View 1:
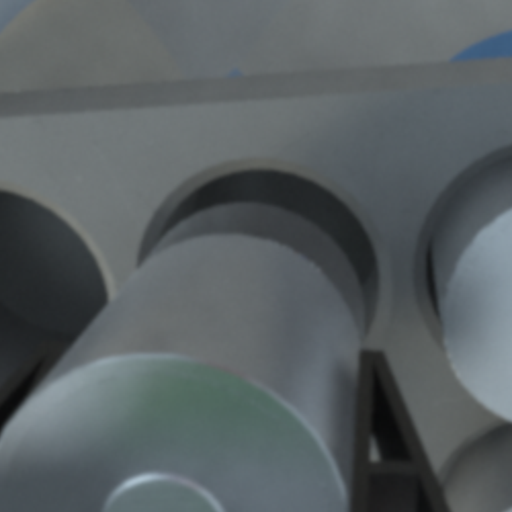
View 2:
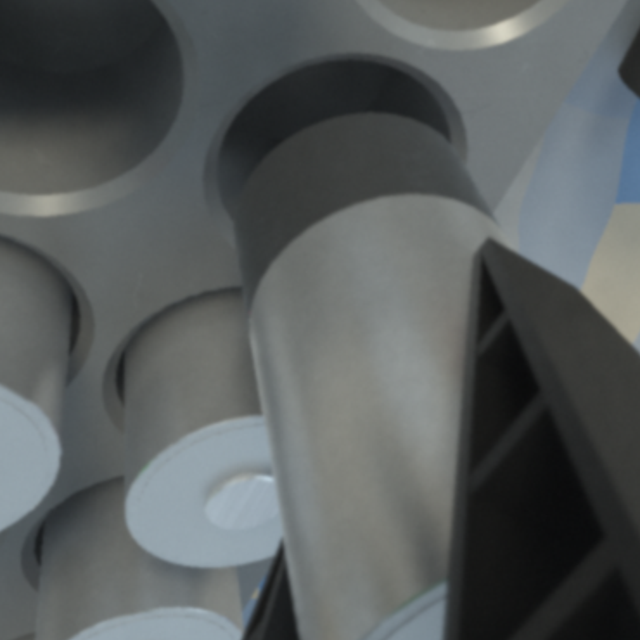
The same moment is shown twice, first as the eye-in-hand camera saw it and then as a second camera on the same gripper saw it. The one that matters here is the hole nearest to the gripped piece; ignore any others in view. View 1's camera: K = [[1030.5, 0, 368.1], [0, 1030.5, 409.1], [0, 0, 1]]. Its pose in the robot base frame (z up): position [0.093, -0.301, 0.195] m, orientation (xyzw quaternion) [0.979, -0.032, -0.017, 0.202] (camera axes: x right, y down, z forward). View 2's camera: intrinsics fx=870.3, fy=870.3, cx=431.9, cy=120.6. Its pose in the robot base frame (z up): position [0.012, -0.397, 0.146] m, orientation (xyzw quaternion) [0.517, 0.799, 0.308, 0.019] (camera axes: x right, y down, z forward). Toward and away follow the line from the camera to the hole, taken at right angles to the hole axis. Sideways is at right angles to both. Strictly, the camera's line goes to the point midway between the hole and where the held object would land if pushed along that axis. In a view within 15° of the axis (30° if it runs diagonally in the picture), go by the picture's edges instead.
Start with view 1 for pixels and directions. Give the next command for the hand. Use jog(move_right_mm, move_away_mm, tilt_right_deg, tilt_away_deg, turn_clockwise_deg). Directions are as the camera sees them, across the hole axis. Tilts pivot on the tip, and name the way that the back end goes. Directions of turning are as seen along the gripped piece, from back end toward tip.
jog(0.3, -0.9, 0, 0, 0)
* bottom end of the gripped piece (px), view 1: (251, 315)
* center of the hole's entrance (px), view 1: (264, 288)
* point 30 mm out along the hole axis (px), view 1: (237, 355)
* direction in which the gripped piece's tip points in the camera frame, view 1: [0.02, -0.40, 0.92]
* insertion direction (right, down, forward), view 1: [0.02, -0.40, 0.92]
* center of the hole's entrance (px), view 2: (340, 172)
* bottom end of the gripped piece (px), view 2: (355, 214)
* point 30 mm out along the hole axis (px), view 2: (390, 311)
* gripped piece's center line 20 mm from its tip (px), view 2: (391, 315)
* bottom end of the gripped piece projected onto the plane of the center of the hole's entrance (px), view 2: (338, 168)
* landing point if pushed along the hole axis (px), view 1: (260, 292)
